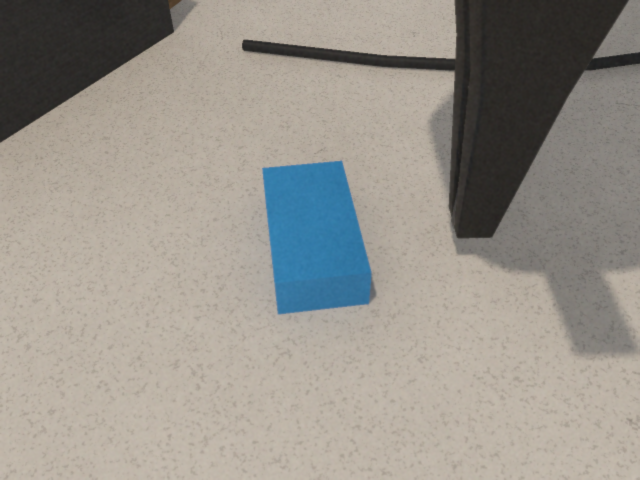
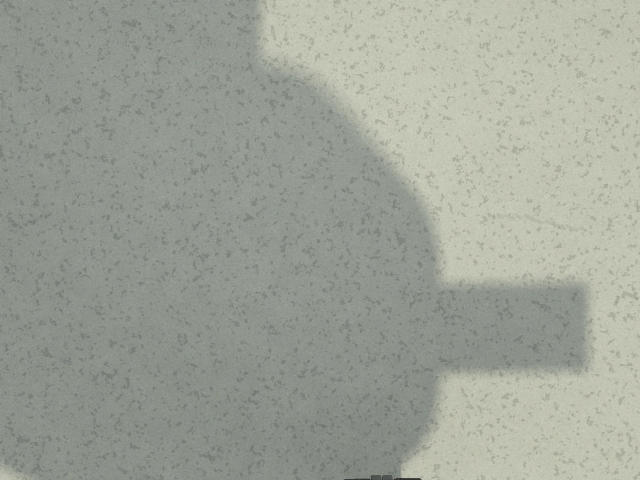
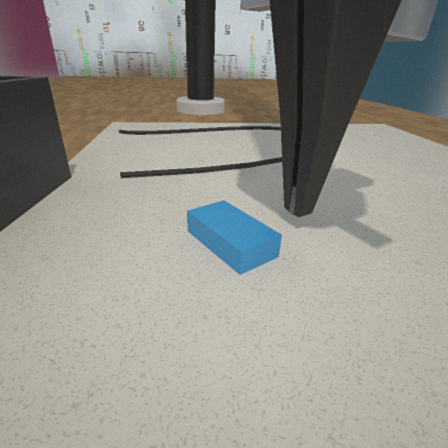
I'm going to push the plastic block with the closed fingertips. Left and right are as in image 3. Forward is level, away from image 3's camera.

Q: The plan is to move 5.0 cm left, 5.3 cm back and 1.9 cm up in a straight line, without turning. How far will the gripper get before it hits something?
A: All the way
